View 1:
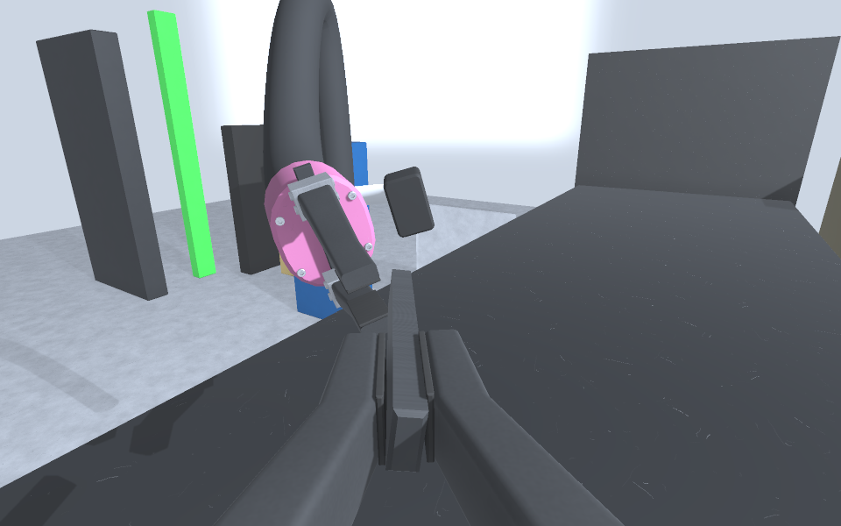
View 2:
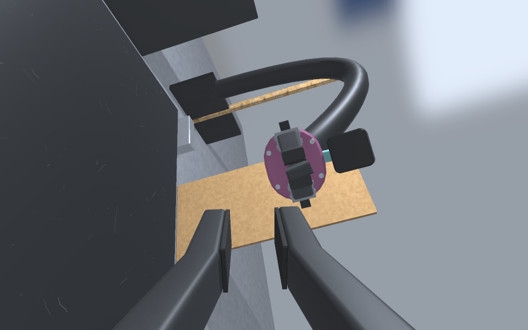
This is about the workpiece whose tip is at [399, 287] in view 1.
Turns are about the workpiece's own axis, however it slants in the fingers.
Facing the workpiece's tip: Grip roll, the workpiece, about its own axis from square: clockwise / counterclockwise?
counterclockwise
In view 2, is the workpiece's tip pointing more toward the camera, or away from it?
toward
